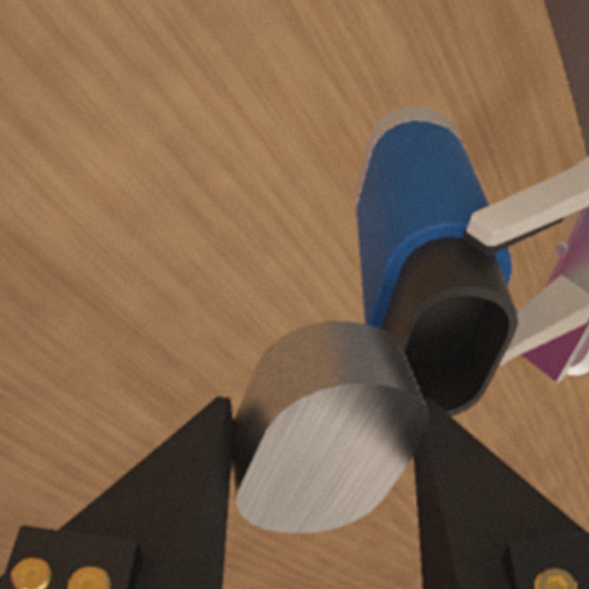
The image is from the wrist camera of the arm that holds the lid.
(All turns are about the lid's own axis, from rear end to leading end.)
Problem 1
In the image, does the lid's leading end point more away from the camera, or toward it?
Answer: away
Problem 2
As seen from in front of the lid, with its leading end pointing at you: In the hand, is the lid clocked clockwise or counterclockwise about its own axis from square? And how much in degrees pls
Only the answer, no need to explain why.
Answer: counterclockwise, 20.6°
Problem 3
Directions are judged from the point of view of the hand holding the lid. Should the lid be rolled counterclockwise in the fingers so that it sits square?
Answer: yes
